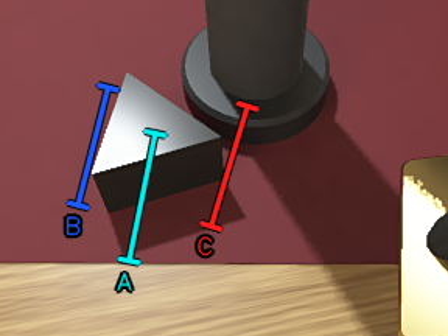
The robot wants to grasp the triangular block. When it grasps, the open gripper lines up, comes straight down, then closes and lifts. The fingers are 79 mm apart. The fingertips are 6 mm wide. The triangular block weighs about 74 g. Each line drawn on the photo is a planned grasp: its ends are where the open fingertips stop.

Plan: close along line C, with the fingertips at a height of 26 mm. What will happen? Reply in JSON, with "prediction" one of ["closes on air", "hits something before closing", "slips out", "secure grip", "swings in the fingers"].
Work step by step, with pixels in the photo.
Open fingertips: (211, 226) and (247, 106)
Way in: clear.
Between the pads: nothing. They close 3 mm to the side of it.
Answer: {"prediction": "closes on air"}
